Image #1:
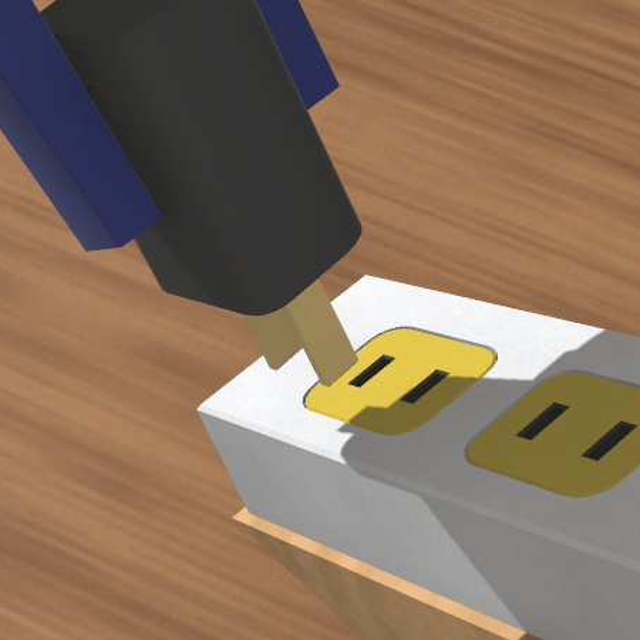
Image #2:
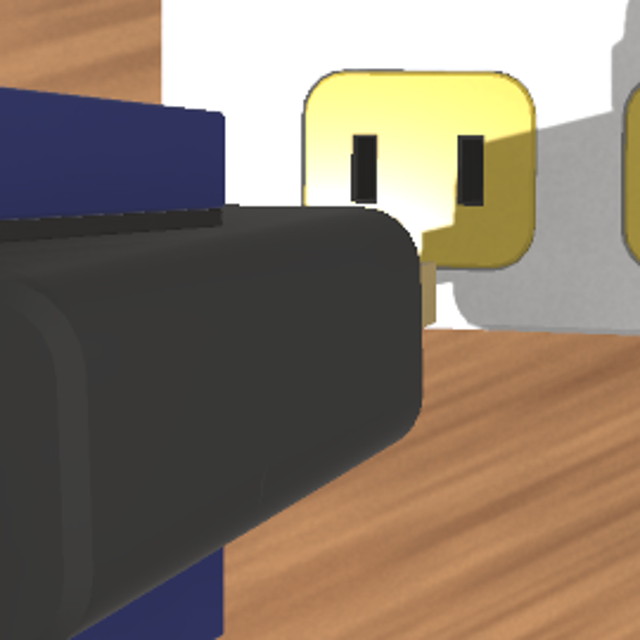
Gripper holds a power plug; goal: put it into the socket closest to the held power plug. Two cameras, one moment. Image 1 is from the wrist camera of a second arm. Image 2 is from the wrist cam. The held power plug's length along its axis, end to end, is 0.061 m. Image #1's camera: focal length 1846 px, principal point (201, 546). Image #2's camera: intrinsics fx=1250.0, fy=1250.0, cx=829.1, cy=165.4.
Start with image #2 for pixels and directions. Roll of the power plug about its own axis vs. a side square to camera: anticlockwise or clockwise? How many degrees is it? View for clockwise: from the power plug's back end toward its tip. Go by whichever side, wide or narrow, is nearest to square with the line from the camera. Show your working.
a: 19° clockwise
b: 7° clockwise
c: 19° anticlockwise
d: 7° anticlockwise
Across its tip, its midline runs from (372, 259) to (374, 319)
Square to the camera, that would run from (363, 261) to (383, 318)
So it's rolled about 19° clockwise
Final answer: a
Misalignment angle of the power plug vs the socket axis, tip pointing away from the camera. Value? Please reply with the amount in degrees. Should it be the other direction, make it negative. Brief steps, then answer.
Tip at (373, 289)
30 mm back along its center line: (192, 350)
If it were straight, that would be at (189, 332)
The difference has a component of 0.2 px nearer to the camera
At about 11.4 px/mm, that's 0.2 / 11.4 = 0.0 mm
Its back end leans asin(0.0 / 30) = 0° that way
Final answer: 0
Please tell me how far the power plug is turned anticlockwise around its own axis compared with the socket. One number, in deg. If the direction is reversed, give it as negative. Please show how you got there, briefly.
Across its tip, its midline runs from (372, 259) to (374, 319)
Matched to the socket, that would run from (372, 259) to (373, 319)
So it's rolled about 0°
Final answer: 0
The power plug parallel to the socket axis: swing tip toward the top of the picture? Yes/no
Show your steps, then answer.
Tip at (373, 289)
30 mm back along its center line: (192, 350)
If it were straight, that would be at (189, 332)
The difference has a component of 18.4 px toward the bottom of the picture
At about 12.39 px/mm, that's 18.4 / 12.39 = 1.5 mm
Its back end leans asin(1.5 / 30) = 3° that way, so its tip points toward the top of the picture
Final answer: no
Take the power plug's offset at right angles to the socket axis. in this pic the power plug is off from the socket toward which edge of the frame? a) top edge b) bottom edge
b
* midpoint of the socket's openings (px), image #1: (397, 378)
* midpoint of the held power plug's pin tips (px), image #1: (314, 366)
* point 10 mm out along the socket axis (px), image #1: (374, 324)
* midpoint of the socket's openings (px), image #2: (417, 169)
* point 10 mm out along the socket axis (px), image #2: (373, 171)
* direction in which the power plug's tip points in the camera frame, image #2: [0.13, -0.06, 0.99]
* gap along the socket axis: 11.2 mm
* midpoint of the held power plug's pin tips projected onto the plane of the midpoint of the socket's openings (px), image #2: (422, 278)
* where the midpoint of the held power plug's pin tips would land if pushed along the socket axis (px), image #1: (342, 427)
